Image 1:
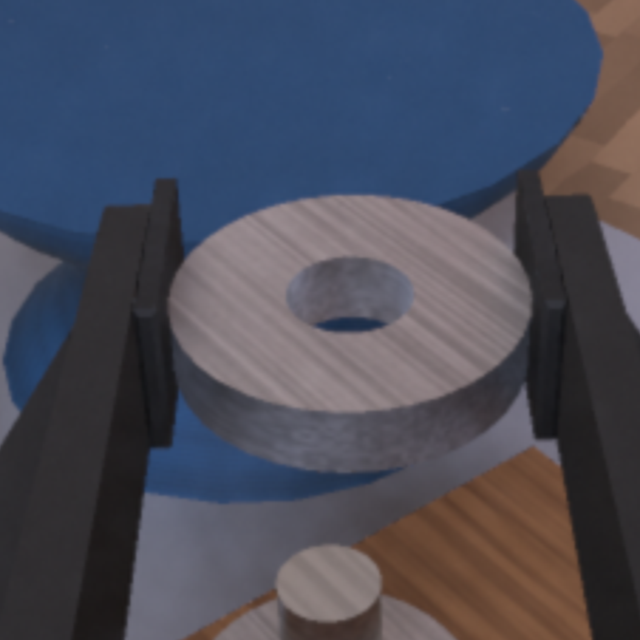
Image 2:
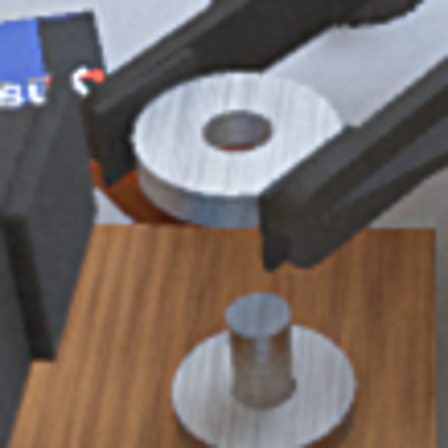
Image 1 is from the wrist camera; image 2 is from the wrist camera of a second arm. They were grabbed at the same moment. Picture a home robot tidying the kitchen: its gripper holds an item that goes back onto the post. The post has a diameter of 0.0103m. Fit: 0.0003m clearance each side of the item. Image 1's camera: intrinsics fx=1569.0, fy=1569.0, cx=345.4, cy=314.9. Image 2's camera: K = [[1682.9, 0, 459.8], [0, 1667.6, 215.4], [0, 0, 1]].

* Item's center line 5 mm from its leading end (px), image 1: [350, 308]
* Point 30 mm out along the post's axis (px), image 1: [319, 336]
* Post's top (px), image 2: [258, 314]

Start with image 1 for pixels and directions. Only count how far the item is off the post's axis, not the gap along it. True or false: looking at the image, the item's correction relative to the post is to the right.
False

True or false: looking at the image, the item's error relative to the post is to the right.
True

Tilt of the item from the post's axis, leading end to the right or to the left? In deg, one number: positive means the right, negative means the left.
0

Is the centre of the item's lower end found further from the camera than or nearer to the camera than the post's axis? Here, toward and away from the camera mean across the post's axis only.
Nearer

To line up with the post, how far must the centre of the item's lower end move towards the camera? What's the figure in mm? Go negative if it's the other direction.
-1.3
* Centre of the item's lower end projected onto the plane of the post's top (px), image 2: [251, 303]

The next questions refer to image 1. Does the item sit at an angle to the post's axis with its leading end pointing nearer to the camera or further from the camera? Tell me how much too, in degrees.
1° further

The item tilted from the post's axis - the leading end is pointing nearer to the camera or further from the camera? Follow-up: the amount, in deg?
1° further
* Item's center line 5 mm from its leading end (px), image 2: [238, 139]
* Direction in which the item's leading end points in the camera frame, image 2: [-0.03, 0.77, 0.64]
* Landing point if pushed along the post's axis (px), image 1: [356, 591]
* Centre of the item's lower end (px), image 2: [240, 165]
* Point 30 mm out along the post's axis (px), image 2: [247, 170]
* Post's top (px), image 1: [328, 582]
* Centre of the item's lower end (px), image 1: [351, 354]
